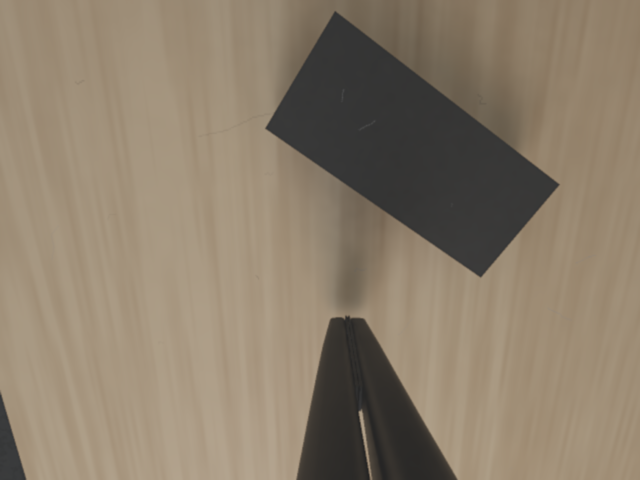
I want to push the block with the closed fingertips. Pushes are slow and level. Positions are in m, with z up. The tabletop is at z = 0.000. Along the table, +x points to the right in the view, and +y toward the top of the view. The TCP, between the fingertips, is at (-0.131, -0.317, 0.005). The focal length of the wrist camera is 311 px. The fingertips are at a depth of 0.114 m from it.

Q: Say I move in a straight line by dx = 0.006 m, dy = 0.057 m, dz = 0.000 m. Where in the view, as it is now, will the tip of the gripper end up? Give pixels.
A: (368, 164)

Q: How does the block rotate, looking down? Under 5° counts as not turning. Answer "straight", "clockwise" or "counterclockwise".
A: clockwise

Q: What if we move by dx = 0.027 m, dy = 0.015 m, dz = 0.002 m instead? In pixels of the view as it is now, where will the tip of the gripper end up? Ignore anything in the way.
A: (426, 289)

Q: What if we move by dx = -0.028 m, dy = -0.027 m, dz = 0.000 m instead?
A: (273, 388)

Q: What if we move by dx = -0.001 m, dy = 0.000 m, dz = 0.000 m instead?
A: (344, 324)

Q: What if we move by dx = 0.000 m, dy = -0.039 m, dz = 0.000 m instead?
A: (345, 413)
